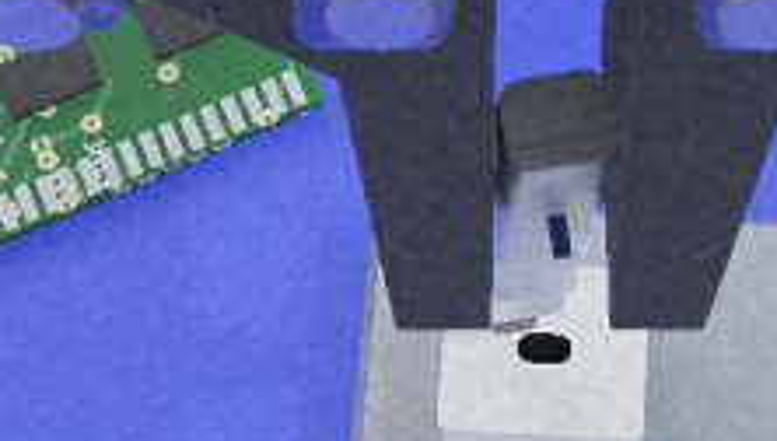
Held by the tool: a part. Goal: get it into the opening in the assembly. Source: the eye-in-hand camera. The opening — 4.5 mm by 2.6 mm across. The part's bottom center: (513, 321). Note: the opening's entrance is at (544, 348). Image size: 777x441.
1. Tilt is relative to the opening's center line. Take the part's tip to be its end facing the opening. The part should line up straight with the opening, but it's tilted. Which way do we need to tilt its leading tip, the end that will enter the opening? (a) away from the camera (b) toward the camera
b

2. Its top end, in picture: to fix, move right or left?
left

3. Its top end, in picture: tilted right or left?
right

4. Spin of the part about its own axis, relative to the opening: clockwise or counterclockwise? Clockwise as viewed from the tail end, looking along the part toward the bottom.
Counterclockwise

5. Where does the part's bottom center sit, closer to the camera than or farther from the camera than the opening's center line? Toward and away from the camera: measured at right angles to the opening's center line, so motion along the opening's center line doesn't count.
Farther

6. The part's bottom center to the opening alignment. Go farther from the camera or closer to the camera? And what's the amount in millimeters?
1.4 mm closer

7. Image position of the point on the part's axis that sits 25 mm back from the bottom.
(528, 255)

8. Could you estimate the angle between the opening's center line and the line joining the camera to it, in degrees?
18

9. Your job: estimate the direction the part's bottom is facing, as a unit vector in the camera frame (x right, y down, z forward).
[-0.02, 0.23, 0.97]

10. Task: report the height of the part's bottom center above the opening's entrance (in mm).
3.4

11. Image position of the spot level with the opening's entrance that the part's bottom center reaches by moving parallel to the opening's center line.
(515, 335)
